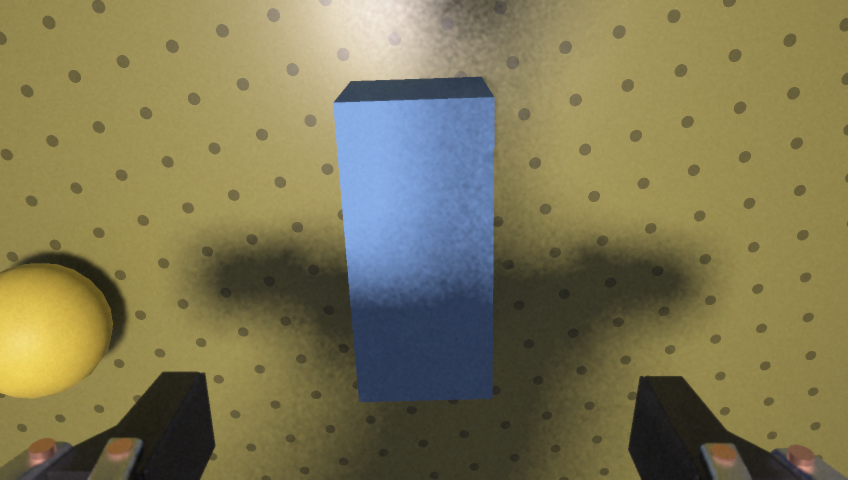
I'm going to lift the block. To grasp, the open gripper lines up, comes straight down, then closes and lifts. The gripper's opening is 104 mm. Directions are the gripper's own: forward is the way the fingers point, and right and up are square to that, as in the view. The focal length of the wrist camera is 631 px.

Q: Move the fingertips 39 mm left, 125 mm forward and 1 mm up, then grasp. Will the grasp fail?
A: Yes

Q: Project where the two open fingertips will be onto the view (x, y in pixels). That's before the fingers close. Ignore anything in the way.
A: (211, 227) and (452, 229)

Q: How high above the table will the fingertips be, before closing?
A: 14 mm

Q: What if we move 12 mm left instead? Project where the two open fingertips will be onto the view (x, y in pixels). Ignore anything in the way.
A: (162, 409) and (585, 413)

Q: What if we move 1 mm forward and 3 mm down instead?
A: (213, 416) and (631, 420)

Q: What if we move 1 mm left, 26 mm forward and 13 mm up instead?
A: (233, 313) and (608, 316)
